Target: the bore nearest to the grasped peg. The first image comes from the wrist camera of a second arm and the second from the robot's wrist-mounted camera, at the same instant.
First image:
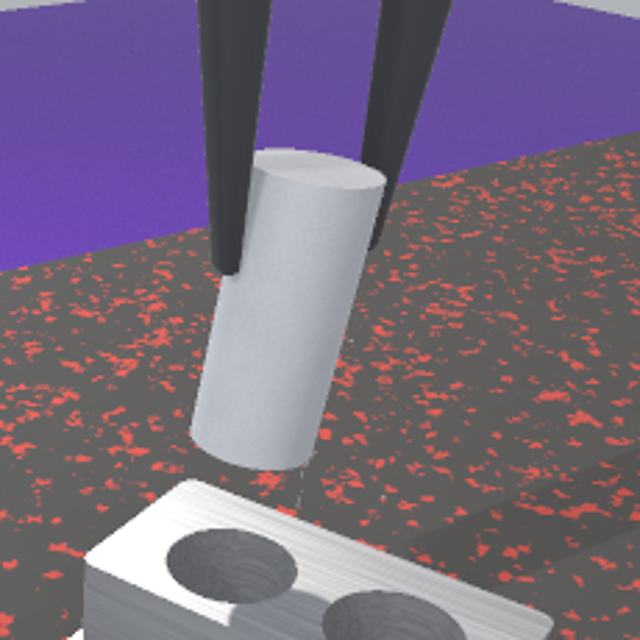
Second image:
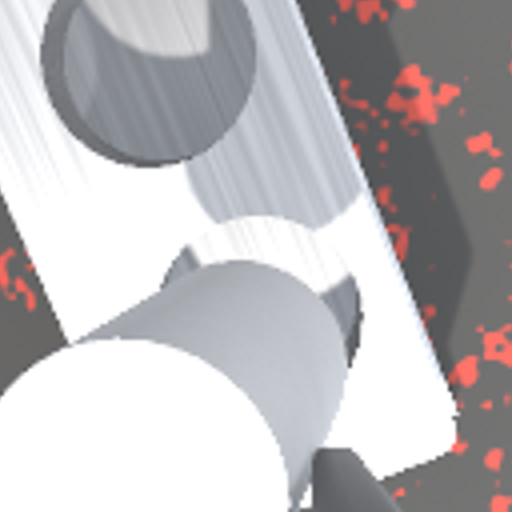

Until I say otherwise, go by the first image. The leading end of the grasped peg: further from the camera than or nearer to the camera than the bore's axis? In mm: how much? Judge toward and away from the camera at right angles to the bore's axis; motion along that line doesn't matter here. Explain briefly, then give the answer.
Tip at [250, 440], bore at [231, 564]
Gap along the axis ≈ 34.9 mm
Pushed straight in, it lands at [235, 561]
Its miss has a component of 3.5 px further from the camera
Scale that way ≈ 2.26 px/mm
Offset = 3.5 / 2.26 = 1.5 mm
Answer: Further, 1.5 mm
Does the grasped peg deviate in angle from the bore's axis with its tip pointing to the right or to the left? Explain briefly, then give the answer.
Tip at [250, 440]
50 mm back along its center line: [300, 233]
If it were straight, that would be at [276, 235]
The difference has a component of 23.8 px to the right
At about 4.79 px/mm, that's 23.8 / 4.79 = 5.0 mm
Its rear end leans asin(5.0 / 50) = 6° that way, so its tip points to the left
Answer: Left
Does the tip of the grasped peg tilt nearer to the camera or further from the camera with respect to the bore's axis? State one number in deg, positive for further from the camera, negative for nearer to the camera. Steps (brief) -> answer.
Tip at [250, 440]
50 mm back along its center line: [300, 233]
If it were straight, that would be at [276, 235]
The difference has a component of 5.5 px further from the camera
At about 1.65 px/mm, that's 5.5 / 1.65 = 3.3 mm
Its rear end leans asin(3.3 / 50) = 4° that way, so its tip points nearer to the camera
Answer: -4
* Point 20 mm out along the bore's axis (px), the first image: [239, 497]
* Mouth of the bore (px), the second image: [258, 320]
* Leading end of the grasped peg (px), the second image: [239, 368]
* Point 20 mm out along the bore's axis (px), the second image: [254, 343]
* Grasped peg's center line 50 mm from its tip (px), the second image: [160, 461]
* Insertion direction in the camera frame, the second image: [0.09, -0.25, 0.96]
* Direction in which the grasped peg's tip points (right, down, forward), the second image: [0.21, -0.23, 0.95]
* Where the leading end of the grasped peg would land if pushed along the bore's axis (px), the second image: [247, 324]
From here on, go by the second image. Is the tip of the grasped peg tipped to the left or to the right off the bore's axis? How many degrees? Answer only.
Right, 7°
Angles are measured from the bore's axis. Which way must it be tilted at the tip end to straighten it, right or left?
left
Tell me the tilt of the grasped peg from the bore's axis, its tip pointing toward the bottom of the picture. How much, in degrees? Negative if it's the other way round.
+1
